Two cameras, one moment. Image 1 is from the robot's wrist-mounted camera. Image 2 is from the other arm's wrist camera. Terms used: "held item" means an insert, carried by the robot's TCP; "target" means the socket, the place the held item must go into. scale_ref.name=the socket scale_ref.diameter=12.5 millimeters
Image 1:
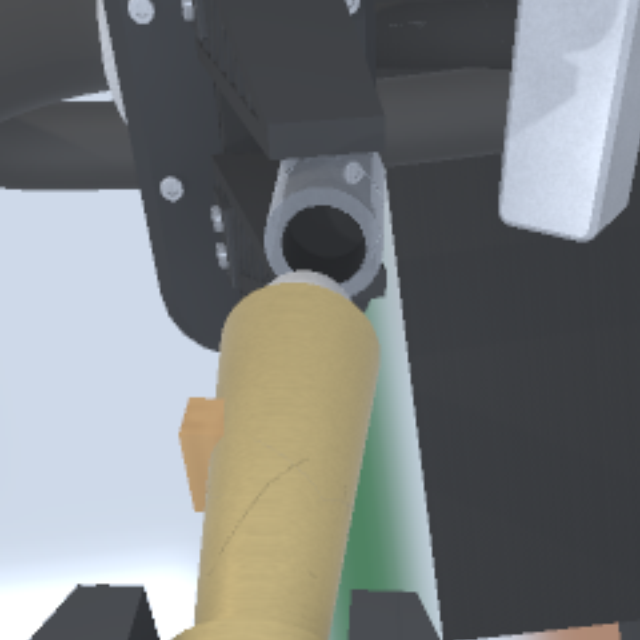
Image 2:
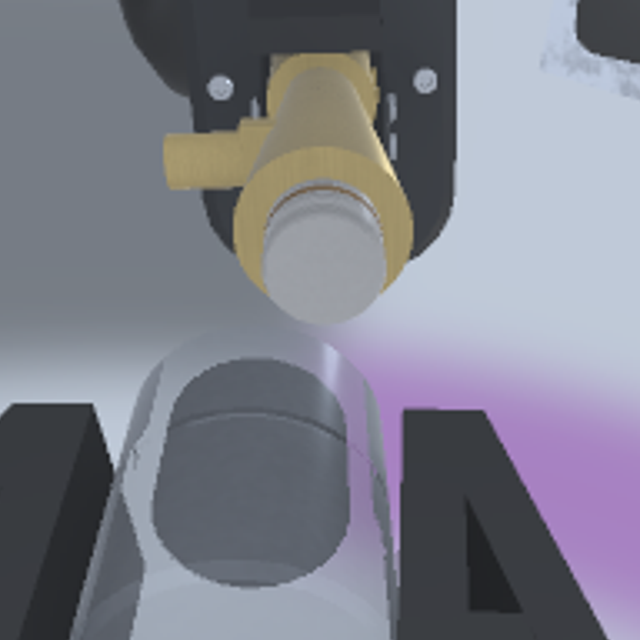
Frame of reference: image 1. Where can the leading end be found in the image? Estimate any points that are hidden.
[307, 313]
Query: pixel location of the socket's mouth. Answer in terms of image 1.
[323, 247]
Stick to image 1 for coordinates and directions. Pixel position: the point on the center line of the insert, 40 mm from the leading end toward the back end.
[273, 552]
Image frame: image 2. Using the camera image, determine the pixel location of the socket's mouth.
[258, 433]
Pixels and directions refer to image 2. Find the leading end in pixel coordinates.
[324, 272]
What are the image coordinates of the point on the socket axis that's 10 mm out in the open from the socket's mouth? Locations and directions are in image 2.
[264, 362]
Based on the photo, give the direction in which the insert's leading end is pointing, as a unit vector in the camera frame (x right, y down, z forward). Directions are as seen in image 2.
[0.08, 0.50, -0.86]
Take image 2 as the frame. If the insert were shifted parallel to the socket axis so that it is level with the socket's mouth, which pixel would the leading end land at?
[326, 432]
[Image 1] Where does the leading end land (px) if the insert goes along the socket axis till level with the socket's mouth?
[321, 214]
